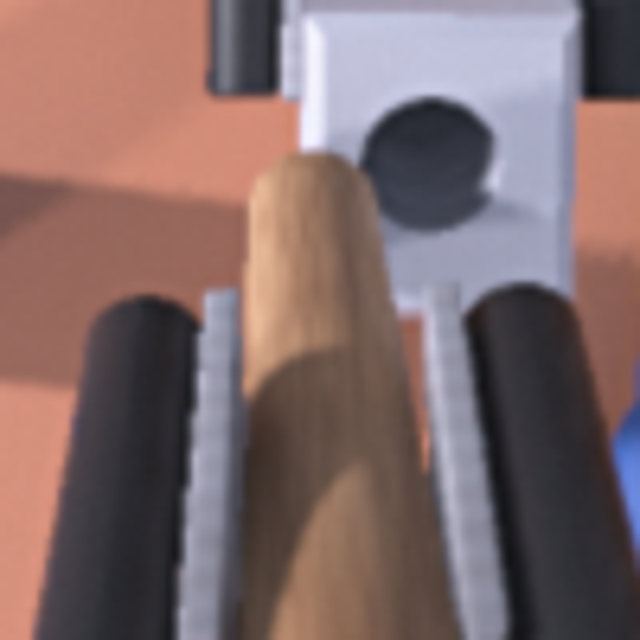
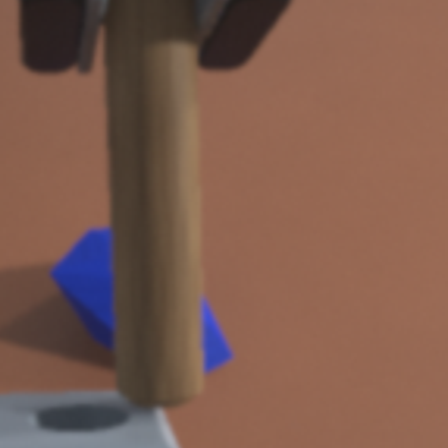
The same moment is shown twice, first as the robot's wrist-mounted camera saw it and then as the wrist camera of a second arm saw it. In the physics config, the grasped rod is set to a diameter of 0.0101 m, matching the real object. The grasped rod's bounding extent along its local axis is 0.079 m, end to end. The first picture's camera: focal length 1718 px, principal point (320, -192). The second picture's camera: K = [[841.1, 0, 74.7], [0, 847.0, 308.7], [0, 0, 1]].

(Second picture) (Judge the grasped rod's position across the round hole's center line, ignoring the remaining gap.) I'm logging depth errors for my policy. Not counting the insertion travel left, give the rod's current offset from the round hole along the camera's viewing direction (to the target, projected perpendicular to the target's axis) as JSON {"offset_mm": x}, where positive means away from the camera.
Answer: {"offset_mm": 3.5}
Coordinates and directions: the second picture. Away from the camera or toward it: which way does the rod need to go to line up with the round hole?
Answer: toward
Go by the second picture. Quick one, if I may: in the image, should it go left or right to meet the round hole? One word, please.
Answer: left
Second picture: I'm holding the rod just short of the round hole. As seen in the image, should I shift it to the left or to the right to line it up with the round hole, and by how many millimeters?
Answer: To the left, 9.3 mm
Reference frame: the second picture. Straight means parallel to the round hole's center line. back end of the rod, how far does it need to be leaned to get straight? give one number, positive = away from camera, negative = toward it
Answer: +1.9°
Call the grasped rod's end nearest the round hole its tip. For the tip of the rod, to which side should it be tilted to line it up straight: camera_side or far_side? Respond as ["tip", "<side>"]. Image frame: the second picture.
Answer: ["tip", "camera_side"]
